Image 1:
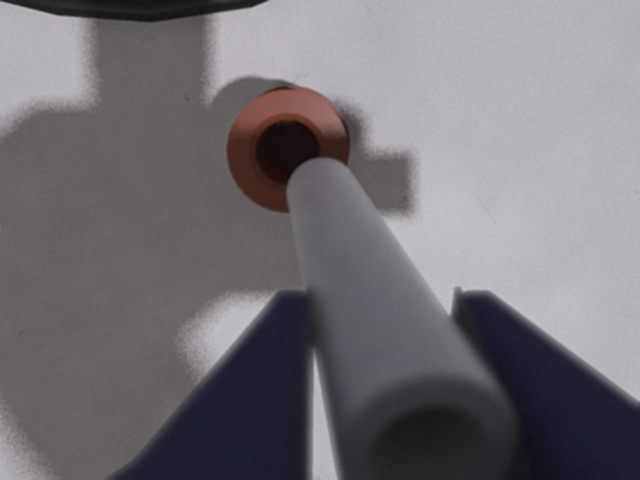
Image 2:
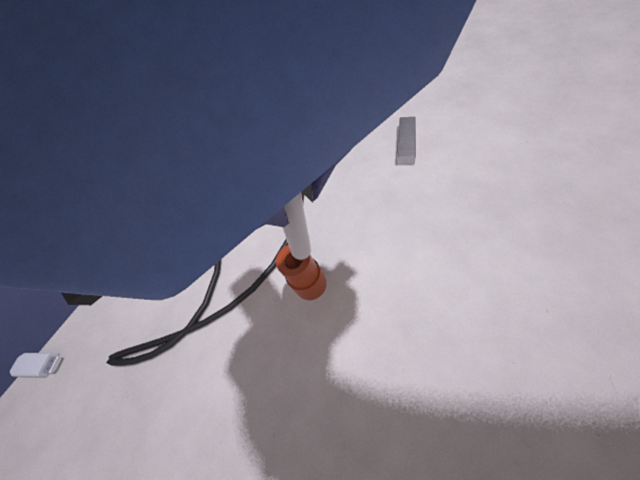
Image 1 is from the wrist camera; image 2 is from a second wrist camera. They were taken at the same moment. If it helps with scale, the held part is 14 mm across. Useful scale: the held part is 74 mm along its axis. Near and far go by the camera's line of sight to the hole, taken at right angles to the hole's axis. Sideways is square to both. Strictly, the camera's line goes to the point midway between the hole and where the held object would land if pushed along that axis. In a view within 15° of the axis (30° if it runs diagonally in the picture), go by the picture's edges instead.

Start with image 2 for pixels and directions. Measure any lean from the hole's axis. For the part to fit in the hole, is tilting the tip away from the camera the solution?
No

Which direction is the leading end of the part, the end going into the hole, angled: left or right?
left

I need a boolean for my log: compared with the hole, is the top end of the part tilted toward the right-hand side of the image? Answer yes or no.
yes

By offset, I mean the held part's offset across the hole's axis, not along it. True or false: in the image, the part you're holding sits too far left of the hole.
False

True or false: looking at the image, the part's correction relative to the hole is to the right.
False

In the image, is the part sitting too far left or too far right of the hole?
Right
